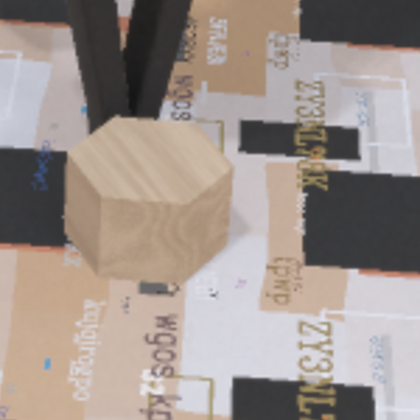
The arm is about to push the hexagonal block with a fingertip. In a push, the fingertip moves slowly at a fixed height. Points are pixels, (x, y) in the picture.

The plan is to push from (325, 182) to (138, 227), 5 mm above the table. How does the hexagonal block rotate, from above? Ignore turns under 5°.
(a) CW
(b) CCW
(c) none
c
